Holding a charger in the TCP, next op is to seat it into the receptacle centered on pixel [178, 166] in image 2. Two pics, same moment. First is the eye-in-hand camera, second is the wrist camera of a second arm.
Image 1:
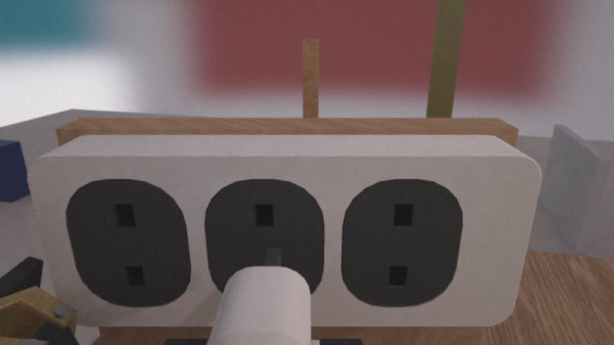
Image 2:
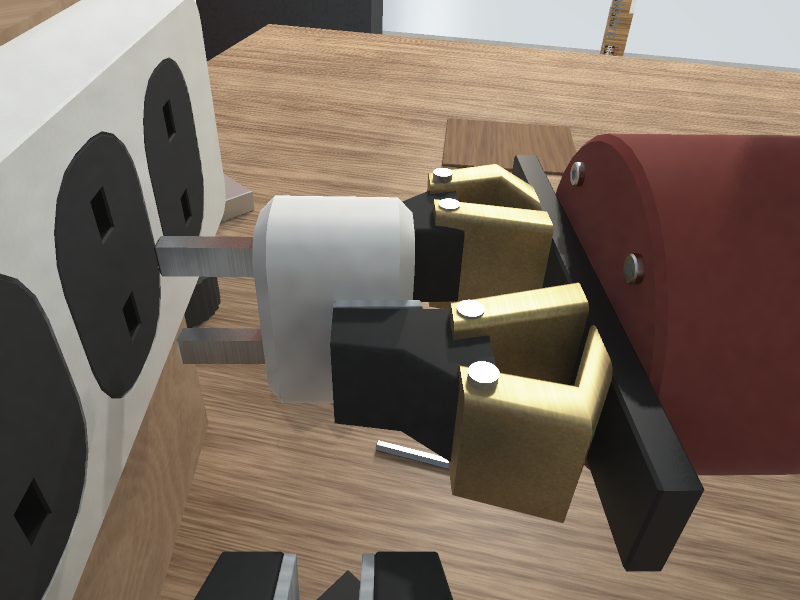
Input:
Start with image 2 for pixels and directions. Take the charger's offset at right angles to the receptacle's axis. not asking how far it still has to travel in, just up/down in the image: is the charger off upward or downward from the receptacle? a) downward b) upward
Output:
a
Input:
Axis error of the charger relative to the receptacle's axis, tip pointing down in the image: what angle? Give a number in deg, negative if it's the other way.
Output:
0
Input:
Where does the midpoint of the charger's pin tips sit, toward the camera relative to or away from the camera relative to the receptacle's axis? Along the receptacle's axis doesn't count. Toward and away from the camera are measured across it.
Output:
Toward
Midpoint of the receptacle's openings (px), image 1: (400, 247)
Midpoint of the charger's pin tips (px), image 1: (275, 286)
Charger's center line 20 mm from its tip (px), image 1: (269, 332)
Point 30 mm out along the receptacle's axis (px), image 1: (426, 309)
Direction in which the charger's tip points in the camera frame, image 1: [0.00, -0.35, 0.94]
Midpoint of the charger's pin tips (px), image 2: (170, 303)
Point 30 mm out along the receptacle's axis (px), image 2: (306, 168)
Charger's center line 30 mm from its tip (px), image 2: (324, 304)
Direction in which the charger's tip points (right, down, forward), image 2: [-1.00, -0.01, -0.04]
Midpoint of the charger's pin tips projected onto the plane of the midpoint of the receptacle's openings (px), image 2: (136, 303)
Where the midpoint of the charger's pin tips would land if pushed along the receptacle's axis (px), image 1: (276, 274)
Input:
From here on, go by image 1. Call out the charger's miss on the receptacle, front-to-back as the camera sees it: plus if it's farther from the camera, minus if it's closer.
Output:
+4.8 mm
